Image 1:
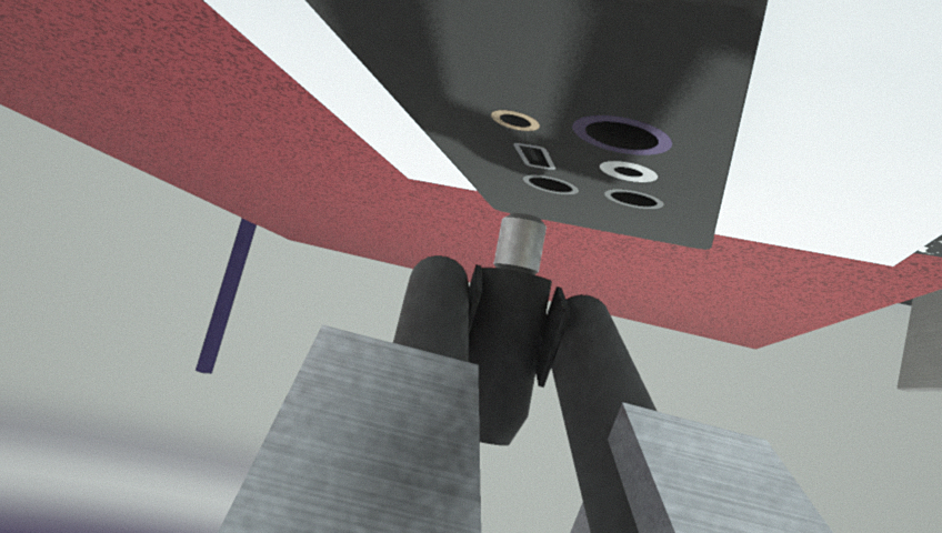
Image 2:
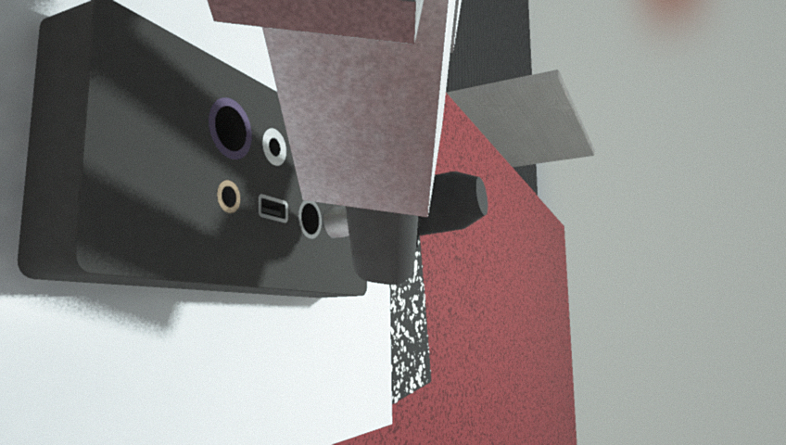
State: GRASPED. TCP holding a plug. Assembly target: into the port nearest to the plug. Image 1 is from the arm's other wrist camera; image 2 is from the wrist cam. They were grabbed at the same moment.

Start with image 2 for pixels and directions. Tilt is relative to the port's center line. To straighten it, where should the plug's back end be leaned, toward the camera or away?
It should be leaned toward the camera.

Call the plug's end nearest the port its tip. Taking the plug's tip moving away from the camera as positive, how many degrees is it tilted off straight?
-2°

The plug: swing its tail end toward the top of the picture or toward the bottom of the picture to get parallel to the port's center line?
down

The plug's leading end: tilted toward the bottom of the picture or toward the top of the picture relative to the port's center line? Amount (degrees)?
down, 3 deg

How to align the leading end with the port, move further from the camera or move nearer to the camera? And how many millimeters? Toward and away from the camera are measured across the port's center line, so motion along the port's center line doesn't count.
further, 4.9 mm

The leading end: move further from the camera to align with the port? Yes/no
yes
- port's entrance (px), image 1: [550, 184]
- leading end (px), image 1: [525, 216]
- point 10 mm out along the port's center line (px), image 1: [540, 224]
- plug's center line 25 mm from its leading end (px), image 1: [506, 321]
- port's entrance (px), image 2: [310, 218]
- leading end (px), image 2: [327, 222]
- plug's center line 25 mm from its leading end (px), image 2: [397, 210]
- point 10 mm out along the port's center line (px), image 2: [335, 215]
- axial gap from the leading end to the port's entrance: 9.9 mm
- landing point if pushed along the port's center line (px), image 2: [302, 225]
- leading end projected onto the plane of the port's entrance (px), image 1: [535, 177]

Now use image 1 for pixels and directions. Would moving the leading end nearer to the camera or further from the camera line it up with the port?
further

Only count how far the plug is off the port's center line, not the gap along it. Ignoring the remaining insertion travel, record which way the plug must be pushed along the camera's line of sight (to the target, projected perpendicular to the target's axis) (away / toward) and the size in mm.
Away, 3.5 mm

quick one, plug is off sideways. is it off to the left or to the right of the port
to the left
